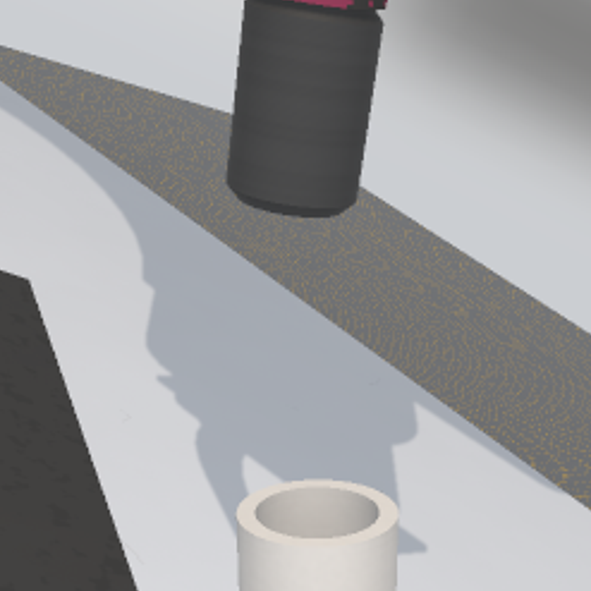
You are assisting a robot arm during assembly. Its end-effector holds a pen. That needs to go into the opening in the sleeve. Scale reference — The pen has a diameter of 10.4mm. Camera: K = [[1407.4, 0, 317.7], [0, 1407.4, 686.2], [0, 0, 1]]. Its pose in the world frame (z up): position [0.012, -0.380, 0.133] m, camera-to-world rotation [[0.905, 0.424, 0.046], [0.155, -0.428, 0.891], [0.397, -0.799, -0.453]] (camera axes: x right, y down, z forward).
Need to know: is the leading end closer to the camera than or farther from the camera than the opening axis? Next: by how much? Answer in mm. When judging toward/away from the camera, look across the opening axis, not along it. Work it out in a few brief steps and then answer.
Leading end at [289, 203], opening at [317, 511]
Gap along the axis ≈ 27.3 mm
Pushed straight in, it lands at [294, 520]
Its miss has a component of 8.4 px closer to the camera
Scale that way ≈ 4.67 px/mm
Offset = 8.4 / 4.67 = 1.8 mm
Answer: 1.8 mm closer
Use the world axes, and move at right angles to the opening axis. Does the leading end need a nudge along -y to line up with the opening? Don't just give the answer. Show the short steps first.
Move right ≈ 2.1 mm, along [0.90, 0.17, 0.40]
Move farther from the camera ≈ 1.8 mm, along [-0.19, 0.98, 0.03]
y: 2.1 × 0.17 + 1.8 × 0.98 = 2.1 mm
Answer: No
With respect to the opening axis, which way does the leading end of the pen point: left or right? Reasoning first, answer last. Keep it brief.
Leading end at [289, 203]
10 mm back along its center line: [307, 67]
If it were straight, that would be at [288, 65]
The difference has a component of 19.1 px right
At about 13.33 px/mm, that's 19.1 / 13.33 = 1.4 mm
Its rear end leans asin(1.4 / 10) = 8° that way, so its leading end points left
Answer: Left
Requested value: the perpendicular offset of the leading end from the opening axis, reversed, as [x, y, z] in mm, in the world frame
[1.5, 2.1, 0.9]
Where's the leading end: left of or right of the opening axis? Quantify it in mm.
2.1 mm left
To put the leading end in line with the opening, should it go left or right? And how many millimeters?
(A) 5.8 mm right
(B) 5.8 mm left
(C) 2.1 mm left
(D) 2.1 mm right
D
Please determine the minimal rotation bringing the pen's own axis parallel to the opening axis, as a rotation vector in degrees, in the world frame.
[2, -8, 0]
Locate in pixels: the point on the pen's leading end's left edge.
[237, 195]
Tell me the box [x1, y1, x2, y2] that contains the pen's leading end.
[237, 189, 342, 217]
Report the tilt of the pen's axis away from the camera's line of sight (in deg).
78
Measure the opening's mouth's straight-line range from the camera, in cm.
12.8 cm
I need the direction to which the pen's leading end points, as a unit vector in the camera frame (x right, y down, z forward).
[-0.14, 0.85, 0.52]
